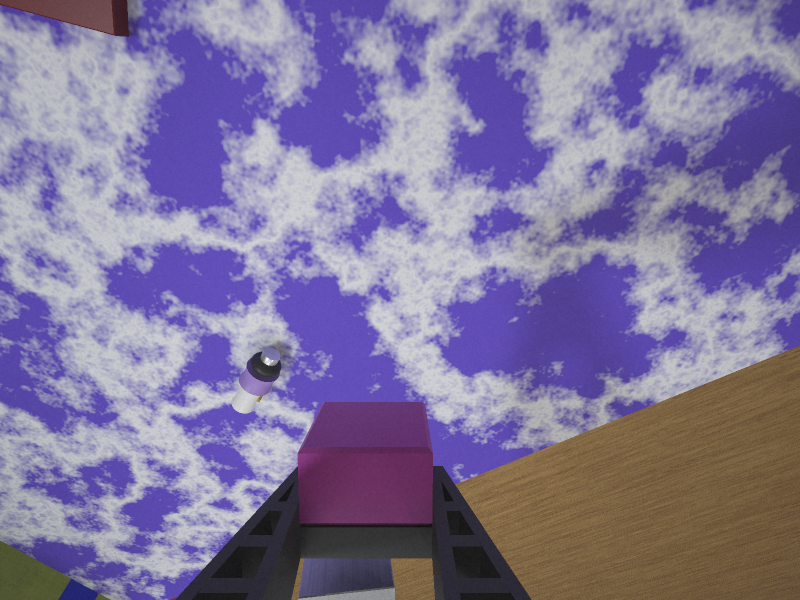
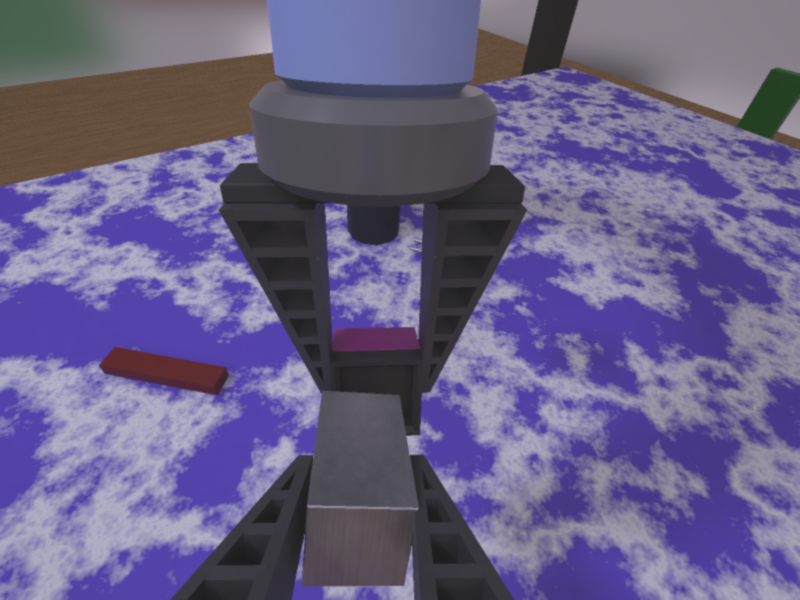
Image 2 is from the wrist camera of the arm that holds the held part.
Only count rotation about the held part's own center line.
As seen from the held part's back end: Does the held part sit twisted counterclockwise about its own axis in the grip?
no
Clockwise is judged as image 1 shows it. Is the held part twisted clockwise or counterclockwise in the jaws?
counterclockwise
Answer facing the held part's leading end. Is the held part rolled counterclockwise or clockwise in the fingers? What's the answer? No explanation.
counterclockwise
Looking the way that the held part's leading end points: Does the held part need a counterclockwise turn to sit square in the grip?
yes
